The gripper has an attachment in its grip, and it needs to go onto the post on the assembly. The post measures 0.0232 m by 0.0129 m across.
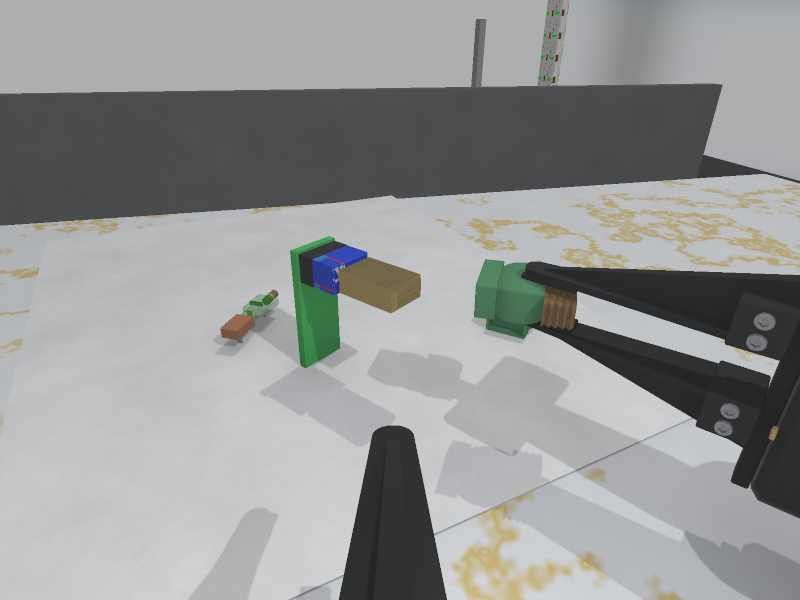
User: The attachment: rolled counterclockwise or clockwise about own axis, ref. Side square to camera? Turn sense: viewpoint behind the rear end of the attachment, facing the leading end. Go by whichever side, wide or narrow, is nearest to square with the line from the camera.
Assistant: counterclockwise
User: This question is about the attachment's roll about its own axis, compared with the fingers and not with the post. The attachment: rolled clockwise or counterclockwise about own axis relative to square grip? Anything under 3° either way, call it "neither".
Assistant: neither
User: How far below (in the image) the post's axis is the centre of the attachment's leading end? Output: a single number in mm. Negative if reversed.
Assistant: -14.3
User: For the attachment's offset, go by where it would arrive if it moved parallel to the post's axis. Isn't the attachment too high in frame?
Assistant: Yes
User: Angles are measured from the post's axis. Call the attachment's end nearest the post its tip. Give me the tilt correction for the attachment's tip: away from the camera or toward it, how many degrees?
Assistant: Away from the camera, 18.7°
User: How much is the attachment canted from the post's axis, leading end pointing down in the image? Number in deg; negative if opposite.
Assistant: 11.9
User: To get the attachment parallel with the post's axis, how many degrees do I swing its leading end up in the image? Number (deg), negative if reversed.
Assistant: 11.9
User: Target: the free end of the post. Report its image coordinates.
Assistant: (409, 294)
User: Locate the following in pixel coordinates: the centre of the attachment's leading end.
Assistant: (479, 287)
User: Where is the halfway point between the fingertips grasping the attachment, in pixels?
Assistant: (524, 291)
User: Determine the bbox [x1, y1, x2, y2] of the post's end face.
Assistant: [396, 280, 421, 309]
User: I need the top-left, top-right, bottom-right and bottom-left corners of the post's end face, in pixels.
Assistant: (397, 293), (421, 280), (420, 296), (396, 309)
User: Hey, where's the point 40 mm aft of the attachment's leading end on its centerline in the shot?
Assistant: (571, 298)
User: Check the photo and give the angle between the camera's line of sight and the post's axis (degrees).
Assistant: 57.3°
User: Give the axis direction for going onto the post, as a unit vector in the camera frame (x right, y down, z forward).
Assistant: [-0.78, -0.30, 0.55]
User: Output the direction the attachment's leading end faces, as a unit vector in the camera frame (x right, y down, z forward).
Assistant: [-0.96, -0.13, 0.26]
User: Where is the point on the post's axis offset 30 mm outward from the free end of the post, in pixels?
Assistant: (460, 313)
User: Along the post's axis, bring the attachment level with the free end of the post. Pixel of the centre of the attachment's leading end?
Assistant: (418, 267)
